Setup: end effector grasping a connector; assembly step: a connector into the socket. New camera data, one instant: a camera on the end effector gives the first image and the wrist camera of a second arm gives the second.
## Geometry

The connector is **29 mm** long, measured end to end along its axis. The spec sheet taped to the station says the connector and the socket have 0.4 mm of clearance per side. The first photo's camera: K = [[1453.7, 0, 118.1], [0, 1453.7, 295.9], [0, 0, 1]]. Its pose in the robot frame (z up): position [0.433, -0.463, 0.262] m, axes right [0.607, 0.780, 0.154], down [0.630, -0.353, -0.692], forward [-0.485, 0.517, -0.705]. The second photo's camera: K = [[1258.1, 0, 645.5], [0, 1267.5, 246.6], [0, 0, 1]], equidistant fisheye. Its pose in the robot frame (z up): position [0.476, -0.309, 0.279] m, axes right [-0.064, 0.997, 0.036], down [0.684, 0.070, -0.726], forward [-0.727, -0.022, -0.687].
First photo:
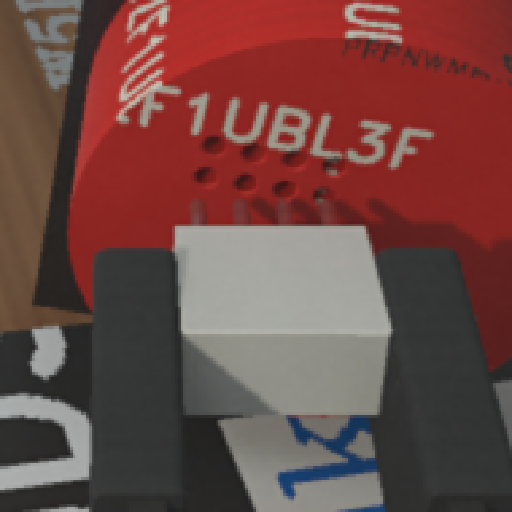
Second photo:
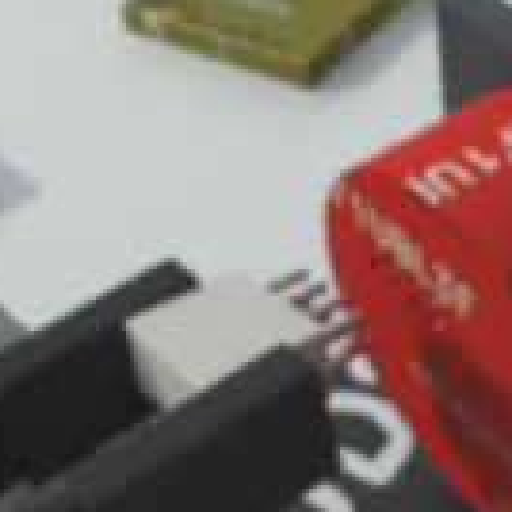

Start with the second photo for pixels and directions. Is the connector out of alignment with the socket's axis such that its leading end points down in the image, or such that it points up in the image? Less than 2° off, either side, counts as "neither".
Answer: down
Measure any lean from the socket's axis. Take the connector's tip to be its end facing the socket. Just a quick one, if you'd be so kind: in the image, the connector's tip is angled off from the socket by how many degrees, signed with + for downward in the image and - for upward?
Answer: +5°
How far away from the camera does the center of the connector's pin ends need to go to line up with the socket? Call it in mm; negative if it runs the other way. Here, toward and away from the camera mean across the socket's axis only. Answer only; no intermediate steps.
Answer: -0.1
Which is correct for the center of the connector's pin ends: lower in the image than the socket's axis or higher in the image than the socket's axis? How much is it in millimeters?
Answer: higher, 1.7 mm
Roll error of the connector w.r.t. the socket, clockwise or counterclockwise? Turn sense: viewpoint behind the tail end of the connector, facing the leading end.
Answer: counterclockwise
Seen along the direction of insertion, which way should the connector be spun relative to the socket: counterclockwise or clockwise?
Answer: It should be spun clockwise.
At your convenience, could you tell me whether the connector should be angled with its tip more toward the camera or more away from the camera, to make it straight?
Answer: Toward
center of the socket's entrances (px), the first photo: [269, 172]
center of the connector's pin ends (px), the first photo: [260, 224]
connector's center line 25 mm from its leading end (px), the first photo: [279, 352]
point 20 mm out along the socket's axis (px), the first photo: [269, 284]
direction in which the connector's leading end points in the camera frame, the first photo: [0.00, -0.58, 0.81]
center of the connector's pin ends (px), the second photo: [336, 307]
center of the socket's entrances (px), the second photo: [403, 281]
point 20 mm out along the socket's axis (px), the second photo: [292, 347]
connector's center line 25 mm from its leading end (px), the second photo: [191, 376]
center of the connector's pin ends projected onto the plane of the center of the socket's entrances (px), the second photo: [397, 271]
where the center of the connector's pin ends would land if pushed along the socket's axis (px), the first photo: [261, 164]
